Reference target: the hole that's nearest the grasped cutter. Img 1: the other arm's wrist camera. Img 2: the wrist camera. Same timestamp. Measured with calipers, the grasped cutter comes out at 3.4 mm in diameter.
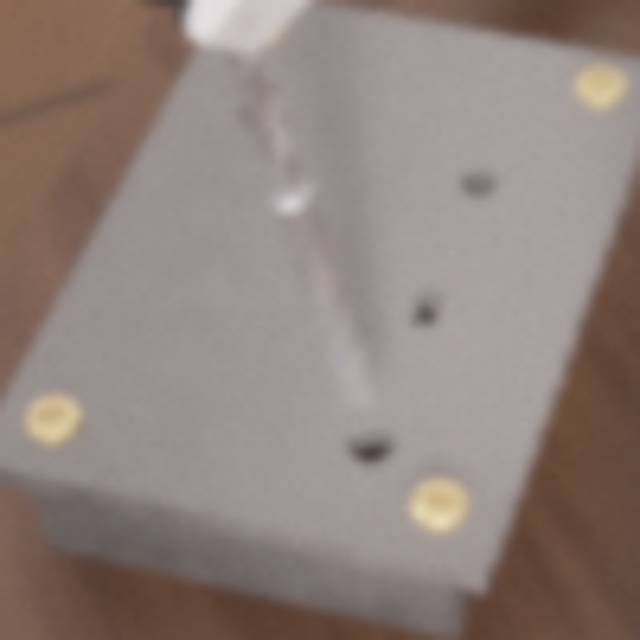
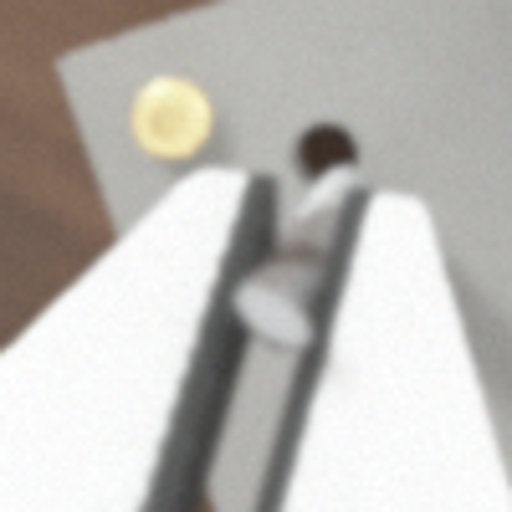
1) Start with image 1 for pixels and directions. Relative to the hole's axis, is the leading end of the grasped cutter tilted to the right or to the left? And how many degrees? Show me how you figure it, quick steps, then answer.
Leading end at [362, 395]
30 mm back along its center line: [265, 126]
If it were straight, that would be at [332, 111]
The difference has a component of 67.6 px to the left
At about 14.13 px/mm, that's 67.6 / 14.13 = 4.8 mm
Its tail end leans asin(4.8 / 30) = 9° that way, so its leading end points to the right
Answer: Right, 9°
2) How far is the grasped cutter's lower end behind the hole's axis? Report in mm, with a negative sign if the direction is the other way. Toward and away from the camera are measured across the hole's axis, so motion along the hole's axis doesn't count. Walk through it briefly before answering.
Image 1: leading end at [362, 395], hole at [371, 443]
Image 2: leading end at [347, 196], hole at [325, 157]
Let g be the gap along the axis, d the offset away from image 1's camera, and s the offset to the right in image 1
s ≈ -0.3 mm
In image 1 it looks 4.0 mm out along the axis: 0.65 g + 0.76 d = 4.0
In image 2 it looks 2.5 mm across the axis (right is positive): 0.99 d - 0.11 s = 2.5
Solving: g = 3.2 mm, d = 2.5 mm
Answer: 2.5
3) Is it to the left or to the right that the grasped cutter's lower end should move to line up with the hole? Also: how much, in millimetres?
Right, 0.3 mm
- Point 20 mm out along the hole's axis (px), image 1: [353, 271]
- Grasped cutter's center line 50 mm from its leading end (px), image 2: [279, 306]
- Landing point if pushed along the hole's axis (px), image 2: [356, 185]
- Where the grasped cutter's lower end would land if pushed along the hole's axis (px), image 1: [365, 421]
